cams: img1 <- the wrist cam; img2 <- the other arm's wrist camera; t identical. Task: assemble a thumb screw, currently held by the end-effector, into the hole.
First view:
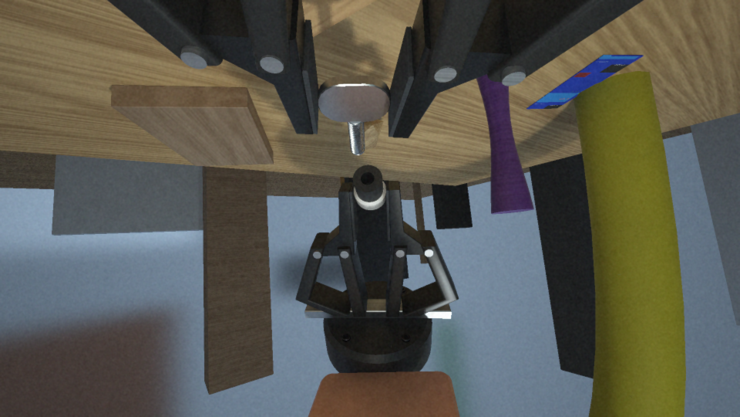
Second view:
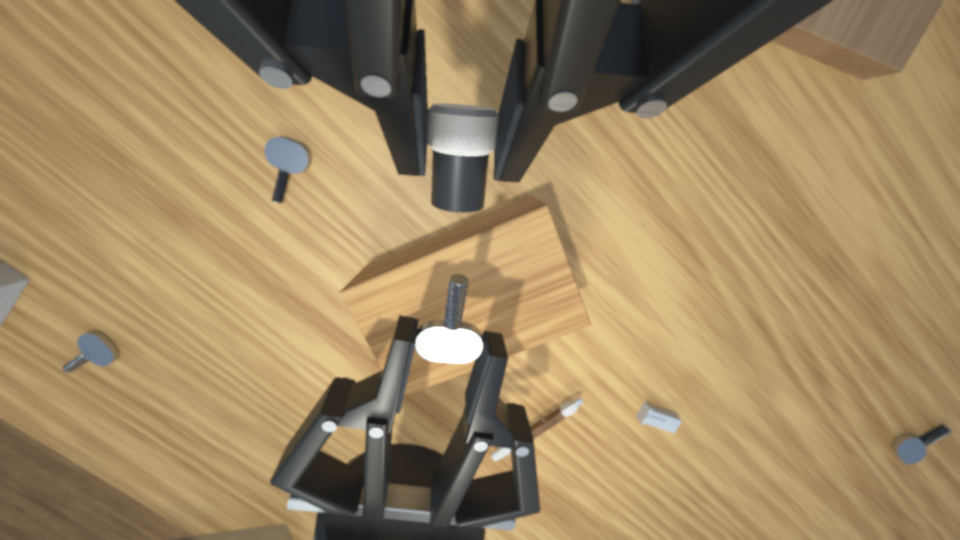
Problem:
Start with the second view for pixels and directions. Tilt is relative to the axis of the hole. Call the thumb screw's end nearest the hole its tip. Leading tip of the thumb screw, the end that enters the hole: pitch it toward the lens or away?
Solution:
Away

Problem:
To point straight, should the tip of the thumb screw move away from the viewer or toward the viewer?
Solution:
away

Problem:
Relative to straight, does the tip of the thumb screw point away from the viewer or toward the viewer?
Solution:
toward

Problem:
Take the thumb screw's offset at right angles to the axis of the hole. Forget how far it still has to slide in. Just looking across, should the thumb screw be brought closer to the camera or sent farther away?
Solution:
closer

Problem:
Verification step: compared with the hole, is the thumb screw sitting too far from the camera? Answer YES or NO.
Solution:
YES

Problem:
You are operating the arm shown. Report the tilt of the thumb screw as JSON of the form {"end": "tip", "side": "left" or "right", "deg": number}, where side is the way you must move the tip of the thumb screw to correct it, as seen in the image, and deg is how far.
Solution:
{"end": "tip", "side": "left", "deg": 4.2}

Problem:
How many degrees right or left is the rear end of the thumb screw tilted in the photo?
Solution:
4.2° left.

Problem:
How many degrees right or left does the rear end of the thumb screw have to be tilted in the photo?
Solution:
4.2° right.

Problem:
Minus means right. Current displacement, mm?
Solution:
-2 mm
